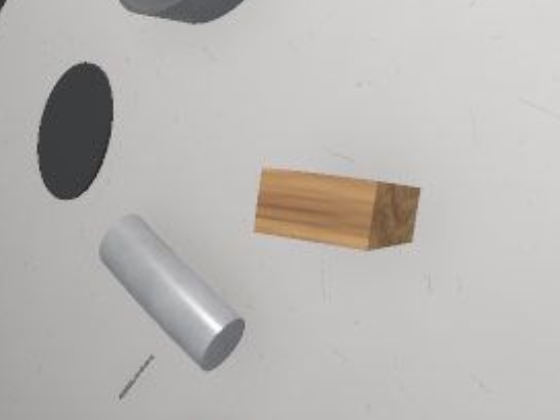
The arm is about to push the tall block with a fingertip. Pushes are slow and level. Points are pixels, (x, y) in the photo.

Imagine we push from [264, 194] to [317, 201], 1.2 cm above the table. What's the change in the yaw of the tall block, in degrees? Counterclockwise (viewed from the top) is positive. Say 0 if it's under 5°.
0
